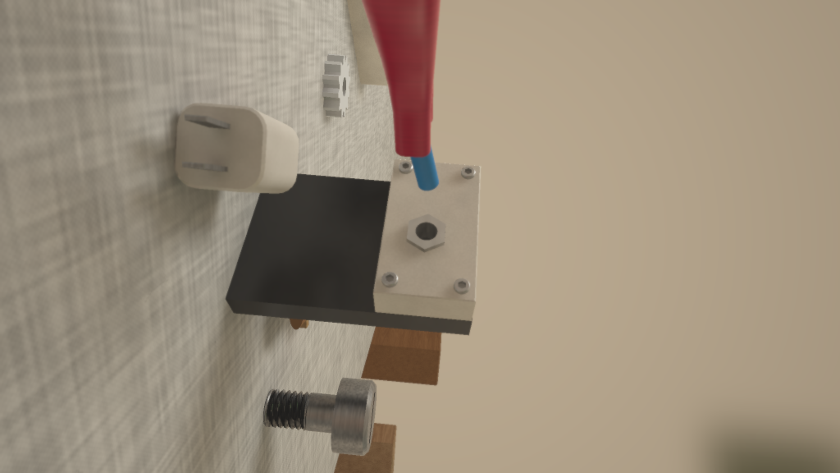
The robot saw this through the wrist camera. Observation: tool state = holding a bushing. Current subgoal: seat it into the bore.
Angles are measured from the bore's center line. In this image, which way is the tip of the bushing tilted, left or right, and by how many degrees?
Right, 11.8 degrees
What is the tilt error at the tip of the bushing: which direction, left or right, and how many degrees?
Right, 11.8°
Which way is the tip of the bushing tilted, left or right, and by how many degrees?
Right, 11.8 degrees
